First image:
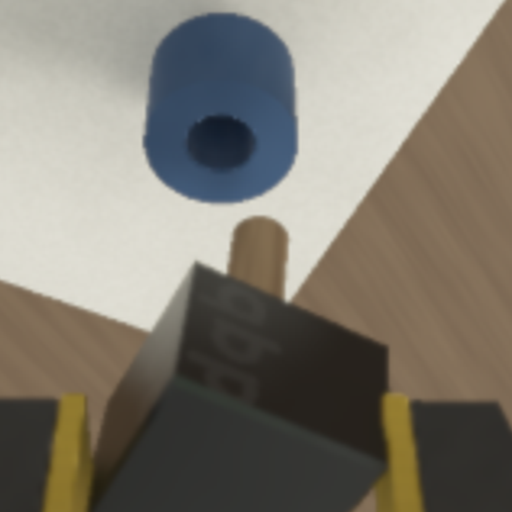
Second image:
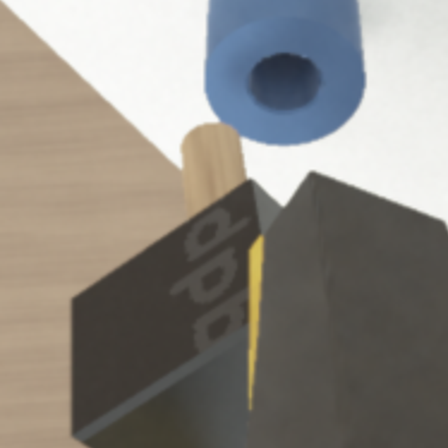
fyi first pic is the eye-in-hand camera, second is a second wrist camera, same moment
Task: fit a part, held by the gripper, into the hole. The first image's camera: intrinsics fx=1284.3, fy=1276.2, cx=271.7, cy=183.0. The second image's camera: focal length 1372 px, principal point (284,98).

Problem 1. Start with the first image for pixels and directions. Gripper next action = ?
Swing the part's tail end 5° to the right and 5° away from the viewer, pivoting on its tip. Move the part 4 mm to the left and 5 mm toward the viewer. Then push it straight in.
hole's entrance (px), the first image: (220,144)
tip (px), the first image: (260,237)
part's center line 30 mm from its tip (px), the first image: (233,468)
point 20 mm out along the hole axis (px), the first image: (217,284)
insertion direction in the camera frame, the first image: [-0.02, -0.61, 0.79]
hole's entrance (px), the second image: (284,84)
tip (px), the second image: (210,144)
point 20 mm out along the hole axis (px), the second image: (288,235)
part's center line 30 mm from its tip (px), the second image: (246,405)
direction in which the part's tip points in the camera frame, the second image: [-0.13, -0.58, 0.80]
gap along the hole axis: 7 mm
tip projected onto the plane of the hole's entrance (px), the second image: (212,93)
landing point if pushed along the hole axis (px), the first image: (260,189)

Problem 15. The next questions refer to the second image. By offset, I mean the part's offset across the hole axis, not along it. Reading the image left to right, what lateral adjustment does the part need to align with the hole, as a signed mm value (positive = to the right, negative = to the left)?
+7 mm

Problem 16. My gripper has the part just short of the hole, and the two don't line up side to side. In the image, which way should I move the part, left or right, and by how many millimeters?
Right, 7 mm
